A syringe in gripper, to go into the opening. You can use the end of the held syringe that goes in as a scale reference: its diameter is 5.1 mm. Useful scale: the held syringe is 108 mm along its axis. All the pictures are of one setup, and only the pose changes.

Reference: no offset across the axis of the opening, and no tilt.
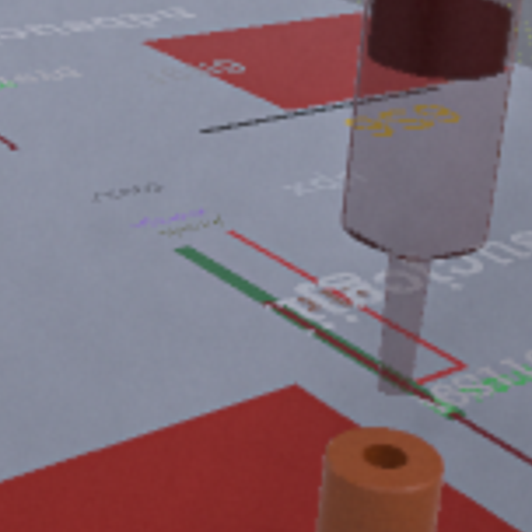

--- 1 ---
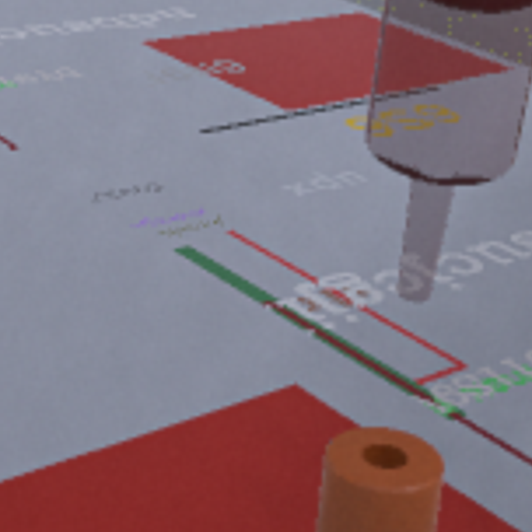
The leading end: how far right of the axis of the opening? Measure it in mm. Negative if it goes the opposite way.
0.9
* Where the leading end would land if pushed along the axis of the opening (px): (394, 442)

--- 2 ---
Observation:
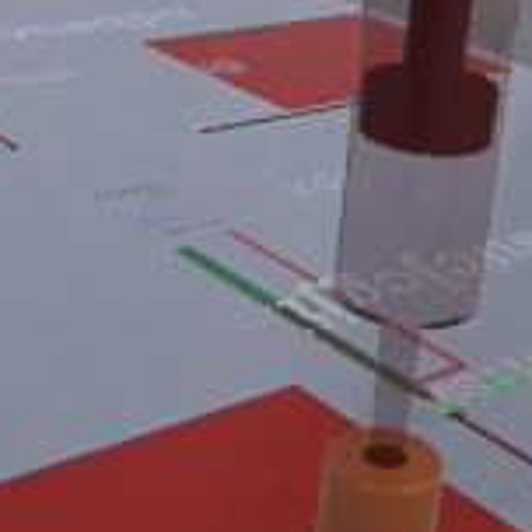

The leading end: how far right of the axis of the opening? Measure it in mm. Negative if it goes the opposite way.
0.1
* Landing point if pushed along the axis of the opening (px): (385, 456)
